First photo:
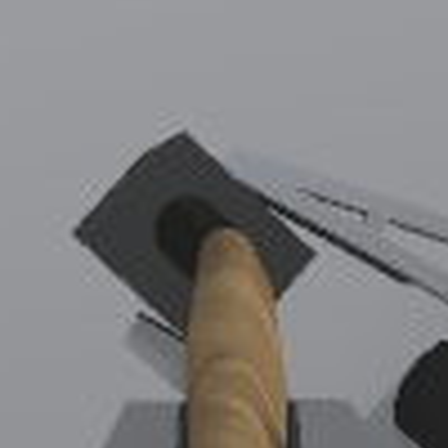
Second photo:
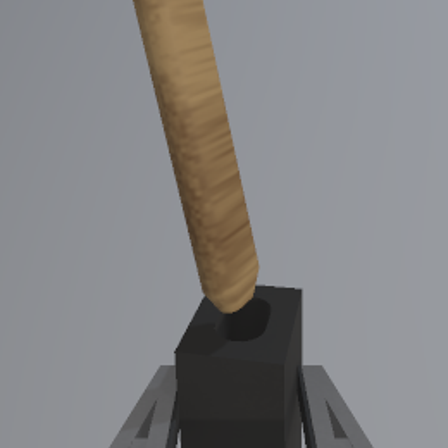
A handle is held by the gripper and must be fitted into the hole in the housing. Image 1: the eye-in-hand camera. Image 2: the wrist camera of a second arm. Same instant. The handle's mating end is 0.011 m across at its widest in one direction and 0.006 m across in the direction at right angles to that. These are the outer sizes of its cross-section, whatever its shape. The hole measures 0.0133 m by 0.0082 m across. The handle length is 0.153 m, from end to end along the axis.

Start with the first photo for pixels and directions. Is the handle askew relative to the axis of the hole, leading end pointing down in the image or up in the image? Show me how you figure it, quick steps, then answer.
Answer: Leading end at [236, 271]
50 mm back along its center line: [237, 366]
If it were straight, that would be at [321, 289]
The difference has a component of 77.4 px down in the image
At about 12.55 px/mm, that's 77.4 / 12.55 = 6.2 mm
Its tail end leans asin(6.2 / 50) = 7° that way, so its leading end points up in the image
So: Up
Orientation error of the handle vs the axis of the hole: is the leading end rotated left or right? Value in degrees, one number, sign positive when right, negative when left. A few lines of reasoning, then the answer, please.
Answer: Leading end at [236, 271]
50 mm back along its center line: [237, 366]
If it were straight, that would be at [321, 289]
The difference has a component of 82.8 px left
At about 11.97 px/mm, that's 82.8 / 11.97 = 6.9 mm
Its tail end leans asin(6.9 / 50) = 8° that way, so its leading end points right
So: +8
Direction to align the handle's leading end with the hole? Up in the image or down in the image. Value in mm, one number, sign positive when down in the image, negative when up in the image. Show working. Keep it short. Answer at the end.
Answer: Leading end at [236, 271], hole at [204, 244]
Gap along the axis ≈ 5.4 mm
Pushed straight in, it lands at [229, 269]
Its miss has a component of 25.2 px down in the image
Scale that way ≈ 8.69 px/mm
Offset = 25.2 / 8.69 = 2.9 mm
So: -2.9
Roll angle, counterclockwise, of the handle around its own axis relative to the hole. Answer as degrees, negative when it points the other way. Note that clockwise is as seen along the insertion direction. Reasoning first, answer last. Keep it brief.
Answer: Across its leading end, its midline runs from [222, 278] to [250, 264]
Matched to the hole, that would run from [225, 283] to [247, 259]
So it's rolled about 21° clockwise
So: -21
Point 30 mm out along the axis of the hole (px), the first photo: [240, 248]
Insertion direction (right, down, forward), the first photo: [-0.13, 0.20, 0.97]
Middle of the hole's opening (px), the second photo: [243, 317]
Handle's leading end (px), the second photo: [236, 301]
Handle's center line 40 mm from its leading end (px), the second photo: [178, 43]
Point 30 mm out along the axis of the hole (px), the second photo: [239, 141]
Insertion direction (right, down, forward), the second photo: [0.02, 0.96, 0.29]
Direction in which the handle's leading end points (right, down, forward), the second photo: [0.20, 0.95, 0.23]
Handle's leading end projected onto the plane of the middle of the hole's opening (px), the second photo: [237, 332]
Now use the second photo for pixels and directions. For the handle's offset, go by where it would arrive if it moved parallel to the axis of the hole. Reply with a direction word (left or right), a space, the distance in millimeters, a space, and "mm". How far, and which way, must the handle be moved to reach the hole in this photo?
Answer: right 1.1 mm
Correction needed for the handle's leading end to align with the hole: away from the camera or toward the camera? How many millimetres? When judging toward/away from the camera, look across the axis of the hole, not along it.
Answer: Away, 4.1 mm
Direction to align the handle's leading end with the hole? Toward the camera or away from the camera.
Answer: Away
